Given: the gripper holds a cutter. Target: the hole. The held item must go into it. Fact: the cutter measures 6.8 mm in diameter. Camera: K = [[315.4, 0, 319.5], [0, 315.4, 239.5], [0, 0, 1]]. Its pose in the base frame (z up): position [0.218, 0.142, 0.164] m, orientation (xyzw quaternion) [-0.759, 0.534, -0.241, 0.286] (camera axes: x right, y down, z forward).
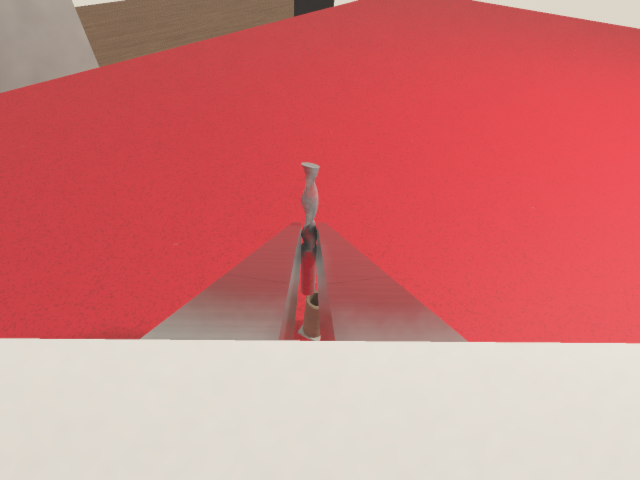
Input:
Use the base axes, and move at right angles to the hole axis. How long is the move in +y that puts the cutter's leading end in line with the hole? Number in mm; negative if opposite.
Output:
-4.6

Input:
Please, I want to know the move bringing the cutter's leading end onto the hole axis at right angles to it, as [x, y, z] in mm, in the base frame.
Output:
[3.2, -4.6, -0.3]

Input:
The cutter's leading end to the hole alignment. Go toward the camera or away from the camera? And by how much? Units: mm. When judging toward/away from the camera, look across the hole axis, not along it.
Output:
away, 2.1 mm

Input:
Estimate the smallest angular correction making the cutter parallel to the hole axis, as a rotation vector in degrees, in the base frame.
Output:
[3, 1, 0]

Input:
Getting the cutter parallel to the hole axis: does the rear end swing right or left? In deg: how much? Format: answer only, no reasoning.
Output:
right, 3 deg

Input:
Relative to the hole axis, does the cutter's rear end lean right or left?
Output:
left

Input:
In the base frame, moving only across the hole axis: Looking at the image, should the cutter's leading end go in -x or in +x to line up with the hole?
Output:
+x

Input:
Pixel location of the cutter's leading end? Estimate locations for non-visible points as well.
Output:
(307, 291)

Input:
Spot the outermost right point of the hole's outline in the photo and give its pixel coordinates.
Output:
(325, 300)

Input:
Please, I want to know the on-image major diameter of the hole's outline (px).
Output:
17 px

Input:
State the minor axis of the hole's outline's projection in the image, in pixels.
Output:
13 px

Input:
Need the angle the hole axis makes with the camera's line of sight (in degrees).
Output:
38 deg

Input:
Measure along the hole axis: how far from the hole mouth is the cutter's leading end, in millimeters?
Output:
8.2 mm

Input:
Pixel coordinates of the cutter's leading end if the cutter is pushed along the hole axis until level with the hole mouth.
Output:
(306, 301)
